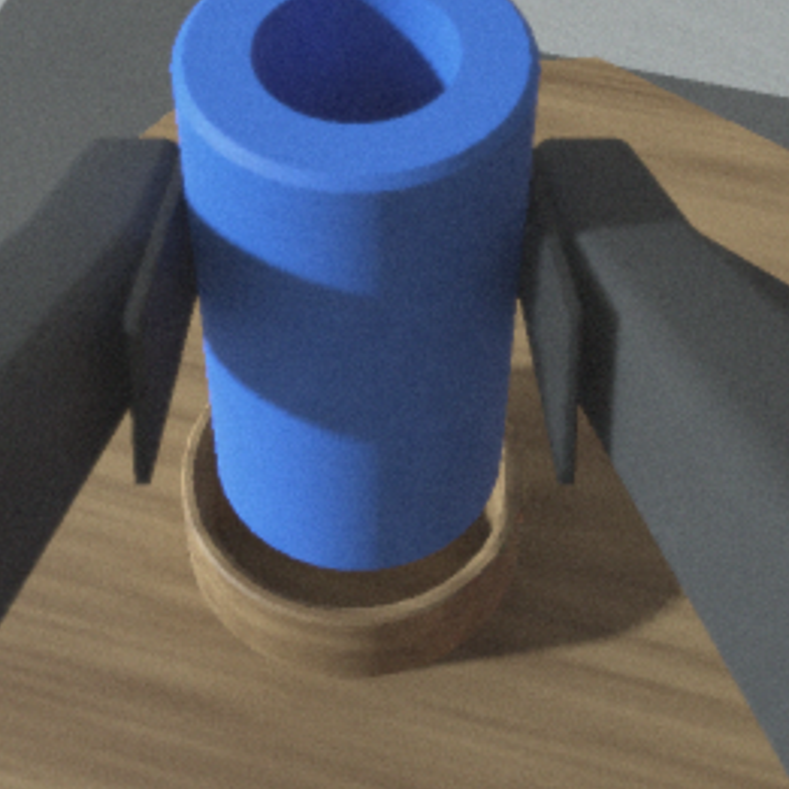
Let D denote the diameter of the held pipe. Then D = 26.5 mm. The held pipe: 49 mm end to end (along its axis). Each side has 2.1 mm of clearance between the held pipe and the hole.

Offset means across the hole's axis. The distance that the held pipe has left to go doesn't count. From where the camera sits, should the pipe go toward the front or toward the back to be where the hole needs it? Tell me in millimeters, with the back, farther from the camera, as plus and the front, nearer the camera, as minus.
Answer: +6.0 mm
